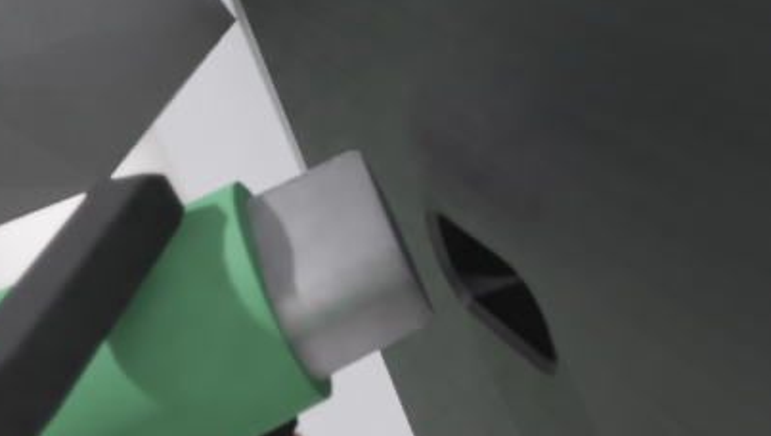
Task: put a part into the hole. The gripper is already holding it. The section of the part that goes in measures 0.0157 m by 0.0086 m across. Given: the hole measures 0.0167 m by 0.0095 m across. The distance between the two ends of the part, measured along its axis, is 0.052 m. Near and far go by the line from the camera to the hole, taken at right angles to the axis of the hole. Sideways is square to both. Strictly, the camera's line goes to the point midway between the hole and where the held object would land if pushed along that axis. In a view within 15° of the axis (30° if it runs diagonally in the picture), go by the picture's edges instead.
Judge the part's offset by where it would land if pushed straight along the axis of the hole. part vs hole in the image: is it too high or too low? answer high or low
high

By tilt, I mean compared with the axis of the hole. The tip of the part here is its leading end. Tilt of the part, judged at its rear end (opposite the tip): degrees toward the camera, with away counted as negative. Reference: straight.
-17°

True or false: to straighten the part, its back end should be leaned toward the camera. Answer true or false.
true

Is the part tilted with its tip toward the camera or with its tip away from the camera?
It's tilted 17° with its tip toward the camera.

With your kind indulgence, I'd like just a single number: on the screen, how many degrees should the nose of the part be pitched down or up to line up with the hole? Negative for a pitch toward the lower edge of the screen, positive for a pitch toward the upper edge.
+4°
